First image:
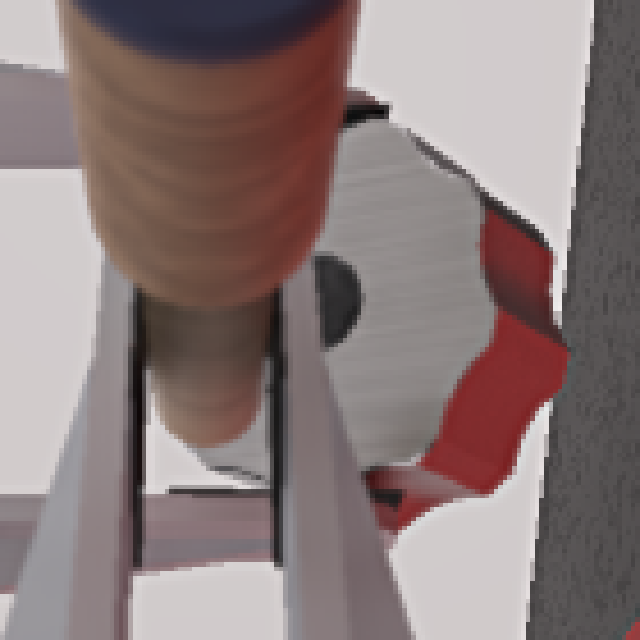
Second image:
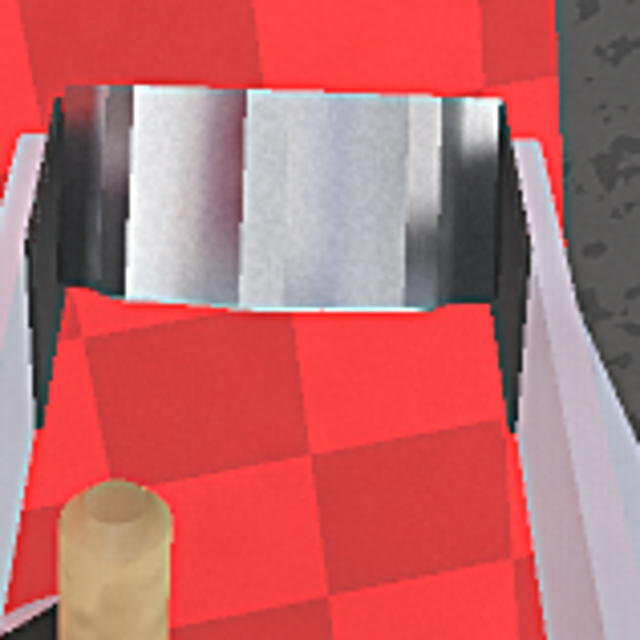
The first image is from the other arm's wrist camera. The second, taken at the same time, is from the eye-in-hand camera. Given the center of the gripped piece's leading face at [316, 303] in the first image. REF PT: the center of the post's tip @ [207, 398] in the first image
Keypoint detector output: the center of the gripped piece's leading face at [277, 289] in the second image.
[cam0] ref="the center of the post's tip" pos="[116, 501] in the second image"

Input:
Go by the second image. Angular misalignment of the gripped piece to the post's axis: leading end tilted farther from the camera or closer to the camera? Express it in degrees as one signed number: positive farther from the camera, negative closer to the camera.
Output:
-30
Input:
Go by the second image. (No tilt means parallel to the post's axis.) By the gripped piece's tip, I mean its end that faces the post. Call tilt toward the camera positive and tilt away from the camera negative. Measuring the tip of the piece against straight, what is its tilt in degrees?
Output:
+30°
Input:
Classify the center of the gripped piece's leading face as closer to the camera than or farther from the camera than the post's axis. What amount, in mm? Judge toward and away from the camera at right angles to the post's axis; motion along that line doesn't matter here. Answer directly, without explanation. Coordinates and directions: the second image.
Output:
9.6 mm farther
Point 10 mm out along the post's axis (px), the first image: [207, 425]
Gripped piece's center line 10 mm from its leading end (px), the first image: [366, 329]
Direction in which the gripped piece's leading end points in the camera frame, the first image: [-0.51, -0.33, -0.80]
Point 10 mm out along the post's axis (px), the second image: [118, 400]
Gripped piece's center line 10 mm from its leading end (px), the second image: [282, 164]
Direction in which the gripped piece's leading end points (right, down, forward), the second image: [-0.04, 1.00, -0.09]
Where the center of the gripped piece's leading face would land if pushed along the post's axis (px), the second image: [269, 426]
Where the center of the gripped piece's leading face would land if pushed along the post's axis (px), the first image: [324, 257]
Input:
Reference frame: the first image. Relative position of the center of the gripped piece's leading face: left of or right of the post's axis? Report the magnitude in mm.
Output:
8.5 mm right
